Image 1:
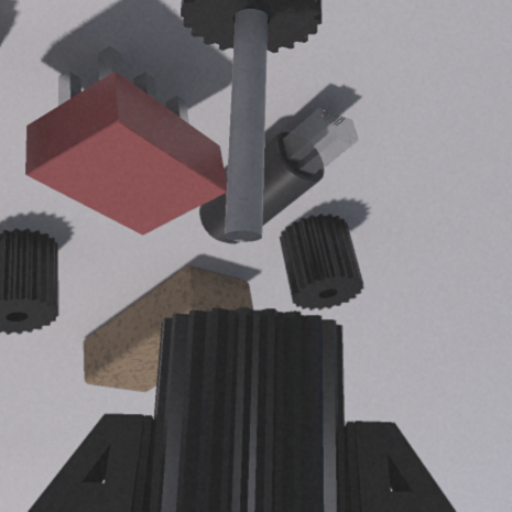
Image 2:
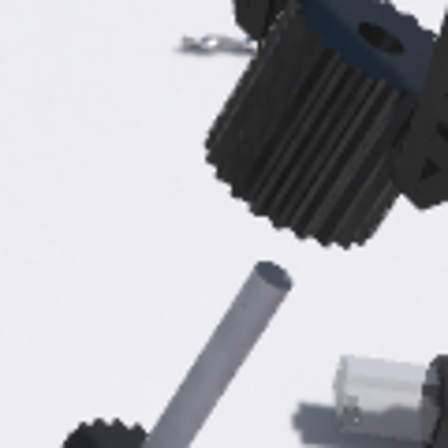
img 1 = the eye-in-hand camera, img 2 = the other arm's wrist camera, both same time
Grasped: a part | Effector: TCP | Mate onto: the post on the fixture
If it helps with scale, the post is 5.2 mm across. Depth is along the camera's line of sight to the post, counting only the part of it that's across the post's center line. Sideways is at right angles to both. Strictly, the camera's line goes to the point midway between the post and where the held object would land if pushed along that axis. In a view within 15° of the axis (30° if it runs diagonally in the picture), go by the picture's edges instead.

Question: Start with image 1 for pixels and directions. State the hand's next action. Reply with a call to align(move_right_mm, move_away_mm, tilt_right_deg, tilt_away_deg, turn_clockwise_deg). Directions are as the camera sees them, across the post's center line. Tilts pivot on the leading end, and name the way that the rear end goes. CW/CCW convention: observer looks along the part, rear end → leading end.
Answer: align(-1.6, 5.4, 0, 0, 0)
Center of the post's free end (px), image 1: (243, 236)
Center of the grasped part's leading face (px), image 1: (252, 327)
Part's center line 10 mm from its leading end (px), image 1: (249, 413)
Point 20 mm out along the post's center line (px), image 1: (237, 390)
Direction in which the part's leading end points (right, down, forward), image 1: [0.03, -0.89, 0.46]
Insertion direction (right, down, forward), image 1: [0.03, -0.89, 0.46]
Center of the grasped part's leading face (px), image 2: (289, 185)
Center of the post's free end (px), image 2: (274, 275)
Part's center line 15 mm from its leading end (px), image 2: (352, 83)
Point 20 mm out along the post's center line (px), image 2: (356, 147)
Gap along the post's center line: 13 mm
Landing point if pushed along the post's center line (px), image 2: (236, 269)
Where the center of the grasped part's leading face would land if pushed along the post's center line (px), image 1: (255, 224)
